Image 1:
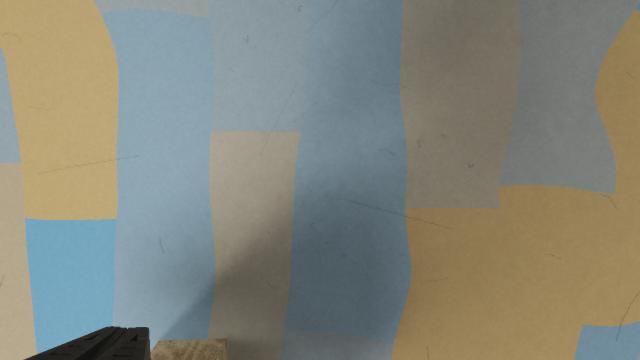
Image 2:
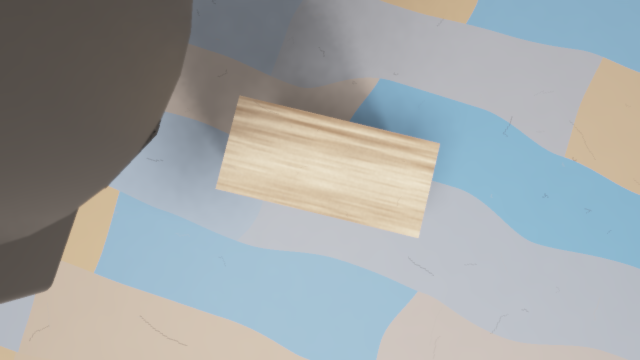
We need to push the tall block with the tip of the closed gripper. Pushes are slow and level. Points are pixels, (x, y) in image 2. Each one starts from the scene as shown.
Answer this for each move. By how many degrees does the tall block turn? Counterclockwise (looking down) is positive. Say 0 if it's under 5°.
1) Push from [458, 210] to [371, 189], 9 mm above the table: 0
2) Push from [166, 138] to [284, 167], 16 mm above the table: 0
